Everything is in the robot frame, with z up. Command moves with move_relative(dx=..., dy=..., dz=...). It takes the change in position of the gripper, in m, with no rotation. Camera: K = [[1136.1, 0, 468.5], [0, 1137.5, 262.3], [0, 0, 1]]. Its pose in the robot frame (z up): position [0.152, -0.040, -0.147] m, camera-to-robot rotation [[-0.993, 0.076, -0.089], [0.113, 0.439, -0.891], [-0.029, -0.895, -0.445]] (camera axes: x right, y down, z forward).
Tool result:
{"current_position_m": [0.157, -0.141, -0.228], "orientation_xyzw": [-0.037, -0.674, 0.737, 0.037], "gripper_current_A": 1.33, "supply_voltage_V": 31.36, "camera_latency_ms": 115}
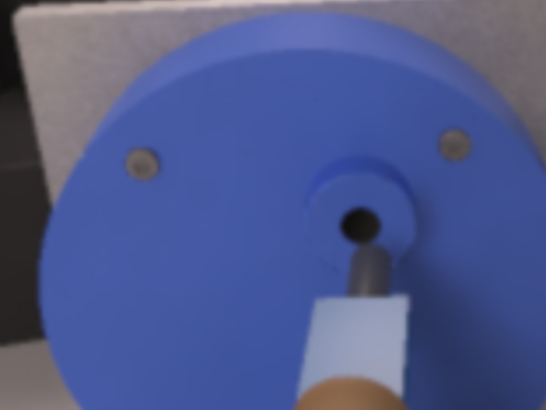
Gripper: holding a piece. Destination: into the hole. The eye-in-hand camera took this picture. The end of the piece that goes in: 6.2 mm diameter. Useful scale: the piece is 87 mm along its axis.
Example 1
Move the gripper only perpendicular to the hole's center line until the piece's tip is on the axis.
move_relative(dx=0.001, dy=0.000, dz=0.002)
